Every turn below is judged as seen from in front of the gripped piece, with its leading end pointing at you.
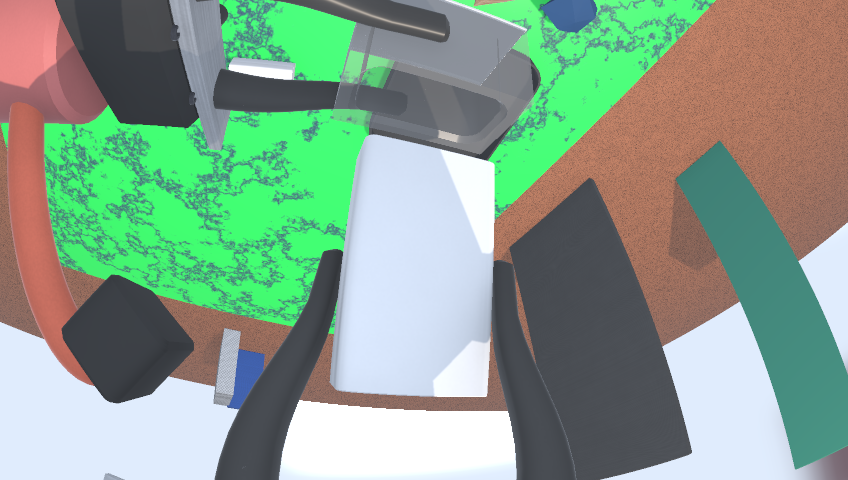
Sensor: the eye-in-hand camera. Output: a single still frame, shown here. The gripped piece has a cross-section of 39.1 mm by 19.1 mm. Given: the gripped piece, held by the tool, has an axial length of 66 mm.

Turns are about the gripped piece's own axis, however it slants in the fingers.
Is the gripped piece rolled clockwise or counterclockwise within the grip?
counterclockwise
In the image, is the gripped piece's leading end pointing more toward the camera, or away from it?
away
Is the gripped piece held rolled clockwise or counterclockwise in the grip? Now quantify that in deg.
counterclockwise, 20°
